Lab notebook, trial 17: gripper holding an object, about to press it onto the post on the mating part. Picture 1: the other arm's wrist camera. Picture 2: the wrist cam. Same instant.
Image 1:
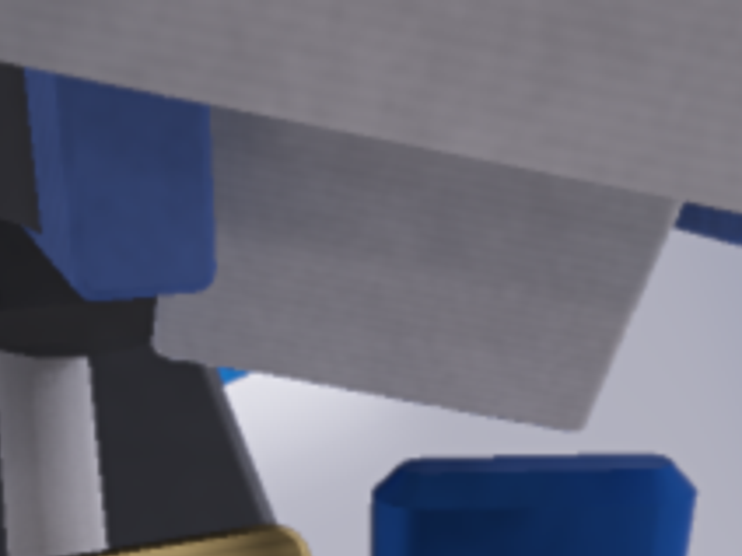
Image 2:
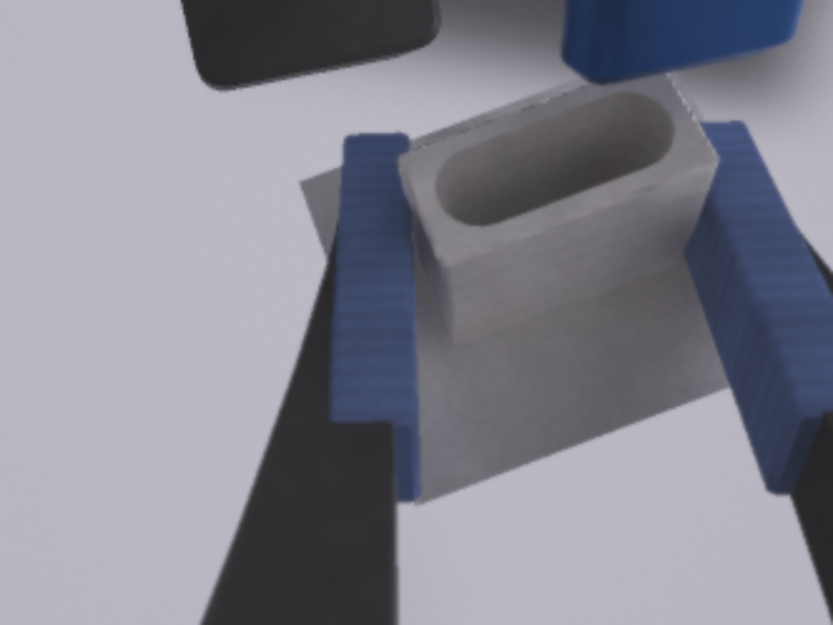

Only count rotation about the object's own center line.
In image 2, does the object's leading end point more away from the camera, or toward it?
Toward

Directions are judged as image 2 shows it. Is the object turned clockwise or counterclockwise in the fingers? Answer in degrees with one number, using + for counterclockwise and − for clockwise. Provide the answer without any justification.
18

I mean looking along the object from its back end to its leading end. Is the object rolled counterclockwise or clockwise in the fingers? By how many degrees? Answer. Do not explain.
Clockwise, 18°

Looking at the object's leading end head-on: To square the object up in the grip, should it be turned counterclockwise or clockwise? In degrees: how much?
Clockwise, 18°
